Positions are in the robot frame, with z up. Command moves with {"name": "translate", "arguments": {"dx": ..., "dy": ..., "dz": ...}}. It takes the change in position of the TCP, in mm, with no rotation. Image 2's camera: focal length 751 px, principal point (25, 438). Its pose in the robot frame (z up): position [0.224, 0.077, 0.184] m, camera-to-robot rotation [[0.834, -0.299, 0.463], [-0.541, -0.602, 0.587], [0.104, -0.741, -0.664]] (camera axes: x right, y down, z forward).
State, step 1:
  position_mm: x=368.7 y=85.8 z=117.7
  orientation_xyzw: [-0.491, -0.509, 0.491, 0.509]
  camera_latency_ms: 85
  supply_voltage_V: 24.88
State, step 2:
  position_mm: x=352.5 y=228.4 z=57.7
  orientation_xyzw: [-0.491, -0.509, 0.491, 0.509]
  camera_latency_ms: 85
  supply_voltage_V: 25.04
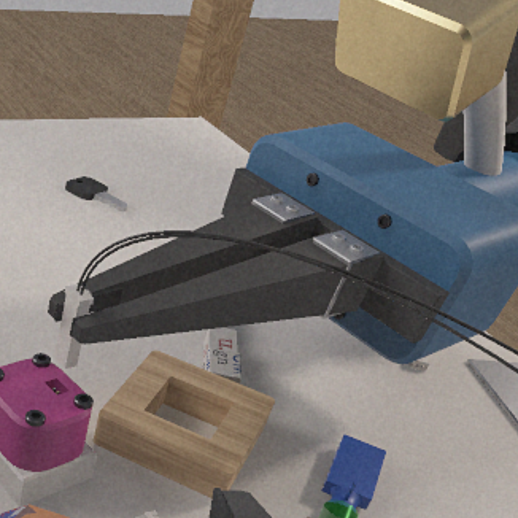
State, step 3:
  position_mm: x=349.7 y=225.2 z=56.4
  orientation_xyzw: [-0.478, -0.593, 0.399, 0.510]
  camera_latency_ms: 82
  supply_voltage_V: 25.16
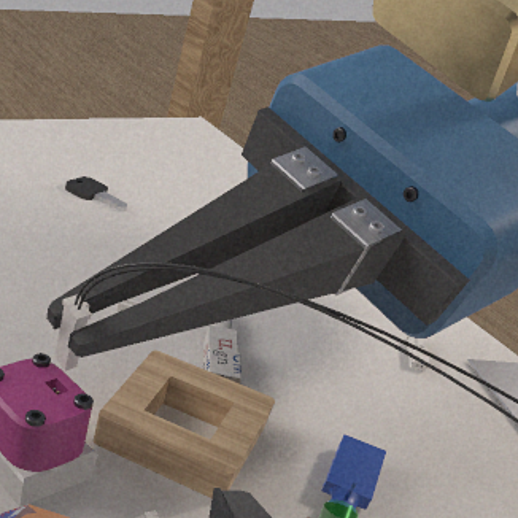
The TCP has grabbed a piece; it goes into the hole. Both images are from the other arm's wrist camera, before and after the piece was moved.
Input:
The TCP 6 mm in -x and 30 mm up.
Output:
{"name": "translate", "arguments": {"dx": -6.0, "dy": 0.0, "dz": 30.0}}

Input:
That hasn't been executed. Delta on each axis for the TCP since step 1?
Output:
x=-19.0 y=139.4 z=-61.3
